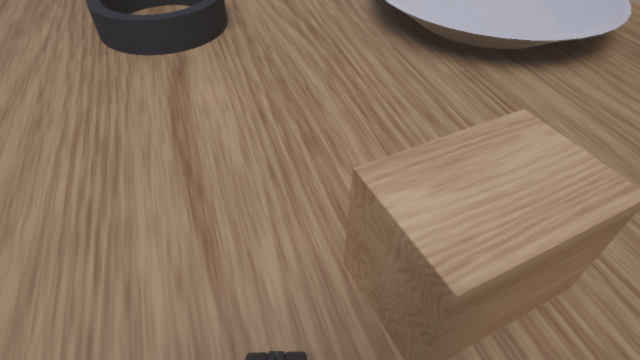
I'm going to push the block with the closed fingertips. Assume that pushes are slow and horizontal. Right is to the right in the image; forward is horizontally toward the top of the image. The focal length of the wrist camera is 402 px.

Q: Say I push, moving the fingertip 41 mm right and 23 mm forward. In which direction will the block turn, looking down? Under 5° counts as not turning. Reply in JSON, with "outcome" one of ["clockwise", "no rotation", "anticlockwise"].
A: {"outcome": "no rotation"}

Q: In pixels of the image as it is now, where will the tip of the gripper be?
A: (396, 293)
